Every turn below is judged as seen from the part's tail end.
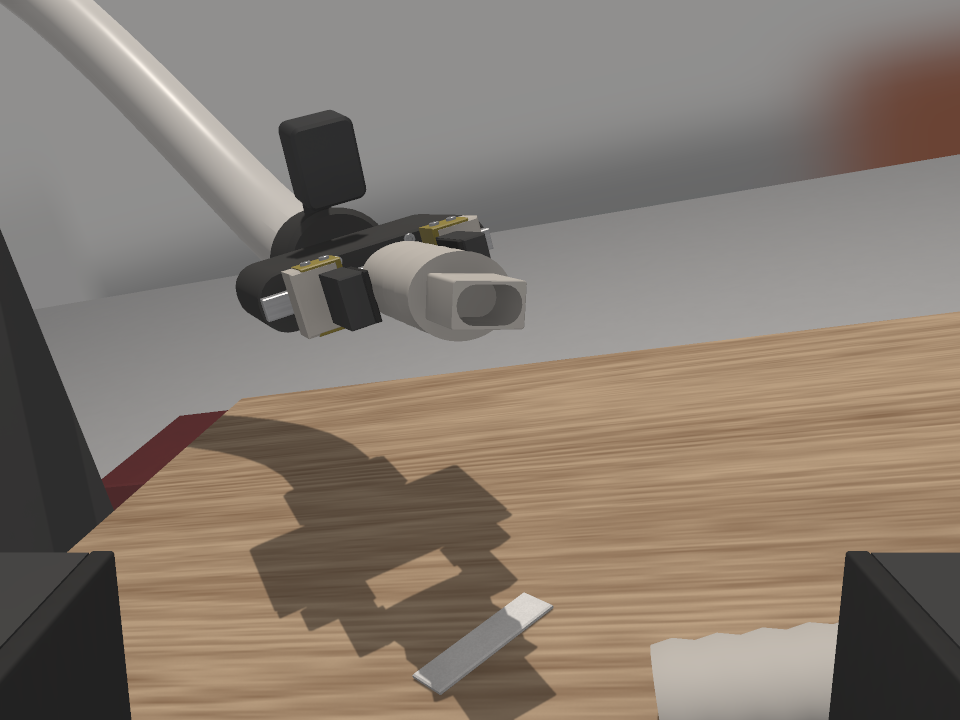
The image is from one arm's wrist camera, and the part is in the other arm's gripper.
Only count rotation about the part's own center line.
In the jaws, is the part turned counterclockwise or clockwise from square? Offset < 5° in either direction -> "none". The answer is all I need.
counterclockwise
